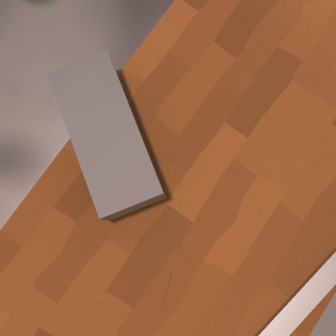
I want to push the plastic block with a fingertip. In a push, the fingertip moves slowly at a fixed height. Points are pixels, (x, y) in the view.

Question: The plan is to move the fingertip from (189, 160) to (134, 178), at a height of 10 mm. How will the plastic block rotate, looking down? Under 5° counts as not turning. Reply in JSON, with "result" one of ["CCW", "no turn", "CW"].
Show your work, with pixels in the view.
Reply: In the view, it goes mostly left.
The center of mass is at (108, 137).
The push's line passes below the center of mass.
Pushing left, below the center of mass, turns it clockwise.
Answer: {"result": "CW"}
